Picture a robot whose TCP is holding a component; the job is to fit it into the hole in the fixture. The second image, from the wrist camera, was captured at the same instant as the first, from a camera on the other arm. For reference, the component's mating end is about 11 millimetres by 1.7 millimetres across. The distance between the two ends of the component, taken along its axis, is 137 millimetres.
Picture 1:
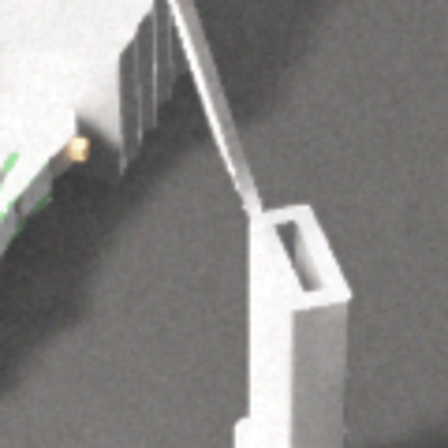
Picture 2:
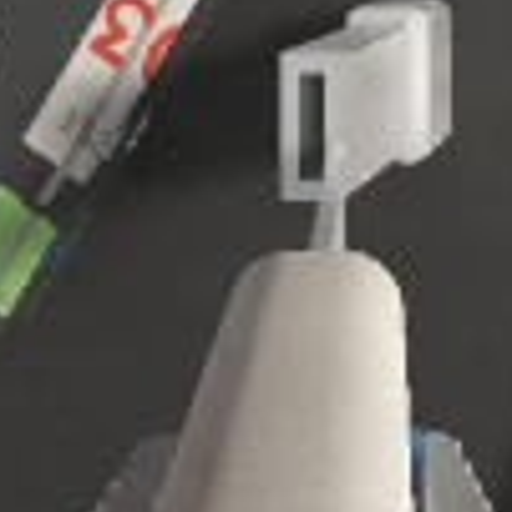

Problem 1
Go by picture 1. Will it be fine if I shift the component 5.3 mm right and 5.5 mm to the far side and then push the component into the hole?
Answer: No. That move goes the wrong way. Swing the component's back end 13 degrees right and 4 degrees to the far side, pivoting on its tip. Shift the component 5.3 mm right and 5.5 mm to the near side. Then push it straight in.
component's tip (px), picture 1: [253, 216]
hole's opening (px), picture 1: [299, 256]
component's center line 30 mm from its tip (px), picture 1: [190, 30]
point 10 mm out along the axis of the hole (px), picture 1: [300, 190]
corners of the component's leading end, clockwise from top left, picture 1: [237, 187], [243, 185], [270, 246], [263, 249]
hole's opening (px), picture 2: [311, 126]
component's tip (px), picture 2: [338, 191]
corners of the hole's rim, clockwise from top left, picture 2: [299, 71], [323, 72], [323, 181], [299, 180]
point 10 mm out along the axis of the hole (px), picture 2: [285, 141]
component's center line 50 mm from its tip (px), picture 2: [321, 312]
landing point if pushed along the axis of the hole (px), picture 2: [340, 189]
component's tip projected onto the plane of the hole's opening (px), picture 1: [253, 223]

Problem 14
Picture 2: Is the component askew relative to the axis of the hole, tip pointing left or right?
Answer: left

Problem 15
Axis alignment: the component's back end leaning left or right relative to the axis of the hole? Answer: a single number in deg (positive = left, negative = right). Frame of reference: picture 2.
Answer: -14

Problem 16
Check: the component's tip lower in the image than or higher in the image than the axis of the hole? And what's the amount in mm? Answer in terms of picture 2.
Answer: lower, 6.8 mm

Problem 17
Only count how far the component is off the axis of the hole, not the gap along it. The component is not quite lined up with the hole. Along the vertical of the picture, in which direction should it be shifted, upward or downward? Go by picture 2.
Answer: Upward
